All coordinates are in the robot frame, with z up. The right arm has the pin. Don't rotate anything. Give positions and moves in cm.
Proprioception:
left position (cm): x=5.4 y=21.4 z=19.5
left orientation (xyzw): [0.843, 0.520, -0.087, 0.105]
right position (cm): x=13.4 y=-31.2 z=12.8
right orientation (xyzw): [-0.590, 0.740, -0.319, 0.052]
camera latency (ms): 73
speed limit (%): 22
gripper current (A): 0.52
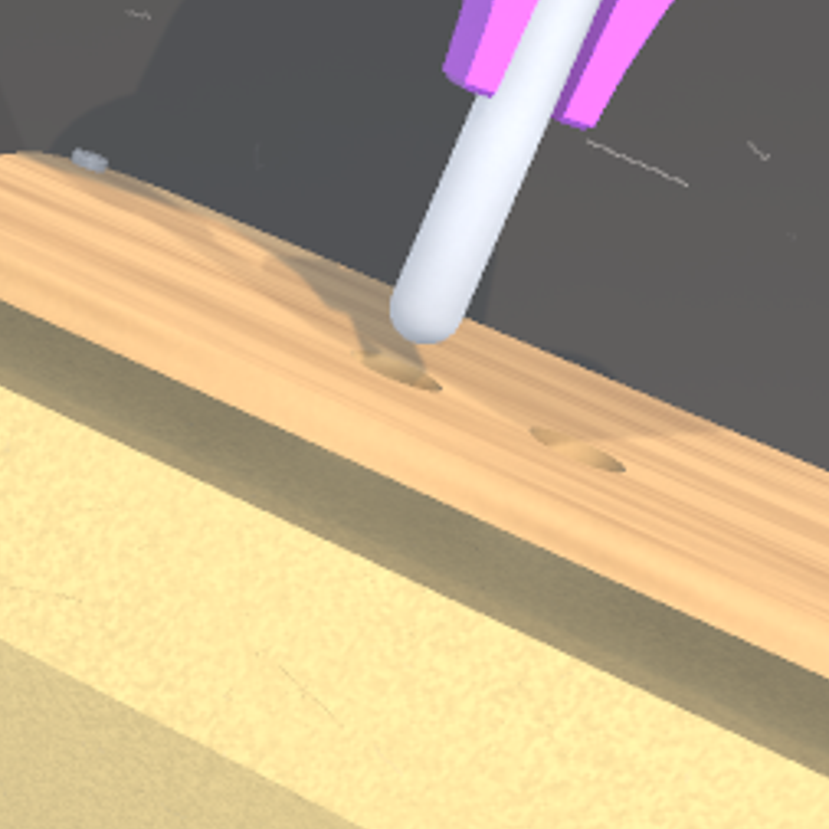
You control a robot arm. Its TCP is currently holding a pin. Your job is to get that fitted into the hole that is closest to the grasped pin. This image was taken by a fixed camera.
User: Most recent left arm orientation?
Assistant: [0.843, 0.520, -0.087, 0.105]
